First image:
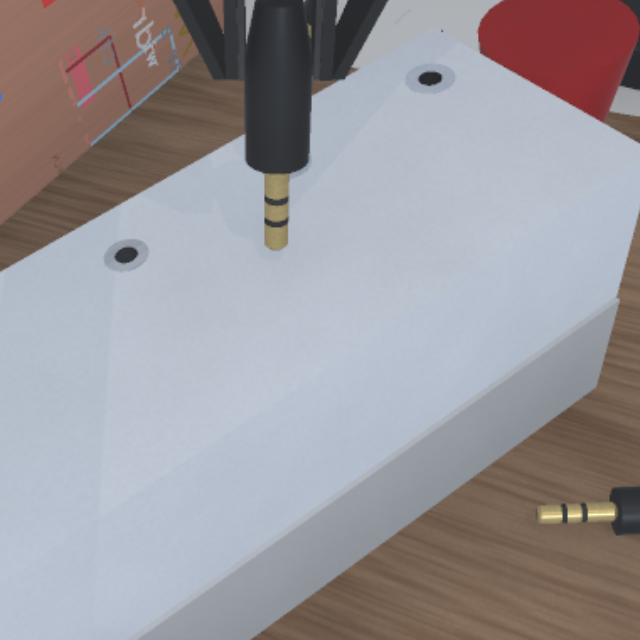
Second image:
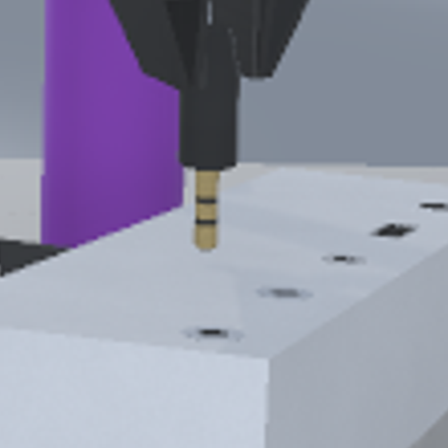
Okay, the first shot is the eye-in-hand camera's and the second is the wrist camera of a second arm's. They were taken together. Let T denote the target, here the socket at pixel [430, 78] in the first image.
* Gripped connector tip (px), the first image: (275, 245)
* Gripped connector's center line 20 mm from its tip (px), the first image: (277, 116)
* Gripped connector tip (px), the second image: (205, 247)
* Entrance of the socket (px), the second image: (213, 333)
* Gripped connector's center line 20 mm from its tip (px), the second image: (208, 123)
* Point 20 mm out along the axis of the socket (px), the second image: (219, 183)
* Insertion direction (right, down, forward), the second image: [-0.07, 0.97, 0.24]
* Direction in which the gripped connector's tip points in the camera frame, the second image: [-0.09, 0.90, 0.44]
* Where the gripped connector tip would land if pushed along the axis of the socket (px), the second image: (204, 264)
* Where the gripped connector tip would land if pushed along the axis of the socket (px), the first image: (278, 259)
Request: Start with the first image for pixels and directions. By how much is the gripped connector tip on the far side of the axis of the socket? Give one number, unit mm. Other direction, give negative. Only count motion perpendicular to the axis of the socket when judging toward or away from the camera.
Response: -41.2
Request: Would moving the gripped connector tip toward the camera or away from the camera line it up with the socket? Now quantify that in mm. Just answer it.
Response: Away, 41.2 mm
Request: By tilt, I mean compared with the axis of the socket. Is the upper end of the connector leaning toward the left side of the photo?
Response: No
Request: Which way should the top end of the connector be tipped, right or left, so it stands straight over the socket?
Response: It should be tipped left.
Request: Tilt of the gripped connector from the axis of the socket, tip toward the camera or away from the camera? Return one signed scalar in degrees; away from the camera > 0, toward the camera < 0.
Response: -10
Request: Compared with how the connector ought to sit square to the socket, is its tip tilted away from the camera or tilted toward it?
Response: Toward it
